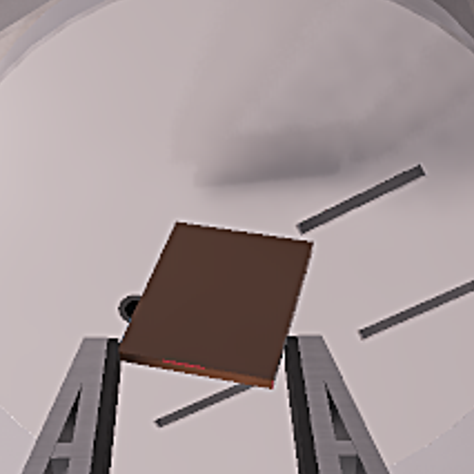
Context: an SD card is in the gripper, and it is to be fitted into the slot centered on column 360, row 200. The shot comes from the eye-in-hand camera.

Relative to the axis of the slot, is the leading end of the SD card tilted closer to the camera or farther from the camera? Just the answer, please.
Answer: Closer

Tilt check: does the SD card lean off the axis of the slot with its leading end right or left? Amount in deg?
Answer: Right, 18°

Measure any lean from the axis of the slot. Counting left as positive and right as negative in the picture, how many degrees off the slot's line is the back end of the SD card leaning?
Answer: 18°

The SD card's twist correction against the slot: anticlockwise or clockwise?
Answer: The twist correction is anticlockwise.

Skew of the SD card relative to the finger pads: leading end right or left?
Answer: Right

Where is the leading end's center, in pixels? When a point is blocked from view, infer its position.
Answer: [243, 235]

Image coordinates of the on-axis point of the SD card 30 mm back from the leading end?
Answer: [196, 361]

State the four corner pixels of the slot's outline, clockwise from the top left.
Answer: [296, 225], [420, 164], [425, 175], [302, 235]

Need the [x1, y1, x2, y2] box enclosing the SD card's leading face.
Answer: [176, 220, 313, 250]

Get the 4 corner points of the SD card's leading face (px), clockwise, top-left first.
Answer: [176, 220], [313, 241], [313, 250], [176, 230]

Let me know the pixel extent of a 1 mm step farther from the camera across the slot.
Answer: 4.8

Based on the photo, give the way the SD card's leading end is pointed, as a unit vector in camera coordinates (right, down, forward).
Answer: [0.27, -0.69, 0.67]

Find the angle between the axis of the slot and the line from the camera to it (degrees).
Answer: 29°

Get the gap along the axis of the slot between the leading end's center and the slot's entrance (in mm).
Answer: 12.0 mm

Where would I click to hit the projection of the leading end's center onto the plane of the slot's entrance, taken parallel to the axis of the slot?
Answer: [240, 202]

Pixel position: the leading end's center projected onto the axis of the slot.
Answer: [370, 234]

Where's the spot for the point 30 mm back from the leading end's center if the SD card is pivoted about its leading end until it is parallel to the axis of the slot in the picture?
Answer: [253, 339]
